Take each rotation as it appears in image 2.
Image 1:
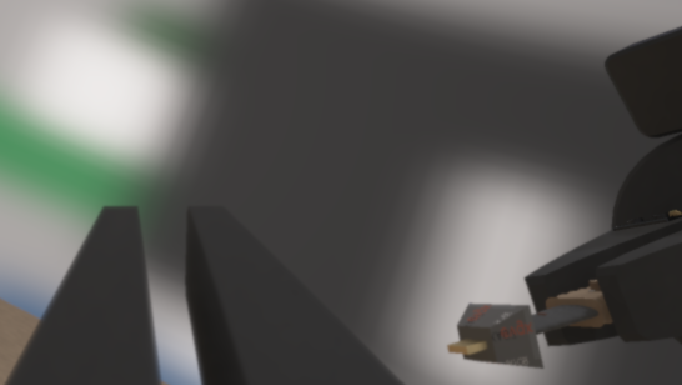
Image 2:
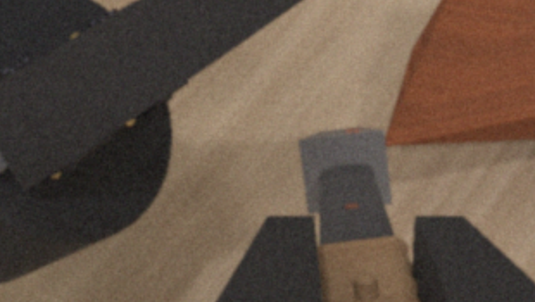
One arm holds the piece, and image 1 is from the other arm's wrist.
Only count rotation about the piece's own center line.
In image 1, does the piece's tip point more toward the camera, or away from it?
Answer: Toward

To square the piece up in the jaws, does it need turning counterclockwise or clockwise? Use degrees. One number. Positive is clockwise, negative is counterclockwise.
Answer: +7

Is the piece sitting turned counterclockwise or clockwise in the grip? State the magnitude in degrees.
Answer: 7° counterclockwise
